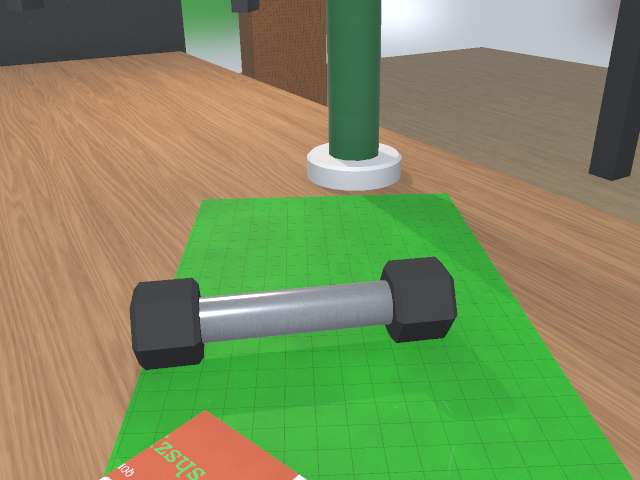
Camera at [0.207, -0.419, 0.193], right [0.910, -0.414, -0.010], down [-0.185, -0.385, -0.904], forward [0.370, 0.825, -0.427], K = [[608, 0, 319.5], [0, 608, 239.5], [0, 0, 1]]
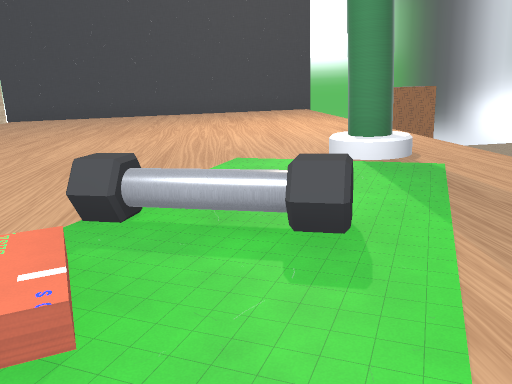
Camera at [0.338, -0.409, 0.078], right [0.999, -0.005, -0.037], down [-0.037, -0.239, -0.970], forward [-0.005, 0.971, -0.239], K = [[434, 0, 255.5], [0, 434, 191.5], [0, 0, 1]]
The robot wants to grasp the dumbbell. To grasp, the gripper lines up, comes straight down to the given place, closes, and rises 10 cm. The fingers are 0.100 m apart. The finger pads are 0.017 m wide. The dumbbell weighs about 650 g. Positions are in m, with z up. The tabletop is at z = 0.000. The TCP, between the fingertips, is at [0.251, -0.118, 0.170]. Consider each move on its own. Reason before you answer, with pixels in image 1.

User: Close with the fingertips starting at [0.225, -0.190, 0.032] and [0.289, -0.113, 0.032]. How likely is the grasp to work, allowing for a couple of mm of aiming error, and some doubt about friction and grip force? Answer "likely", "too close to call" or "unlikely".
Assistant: Open fingertips: [143, 364] and [232, 261]
Their height above the table: 0.032 m
Way in: clear.
The fingers overlap it by 0.007 m from their tips.
They meet a corner or a slope.
That's too steep for friction to hold.
Answer: unlikely

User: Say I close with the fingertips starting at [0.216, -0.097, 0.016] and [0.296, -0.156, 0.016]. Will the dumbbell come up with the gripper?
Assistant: Open fingertips: [101, 299] and [271, 318]
Their height above the table: 0.016 m
Way in: a finger hits the dumbbell at [270, 294].
Answer: No
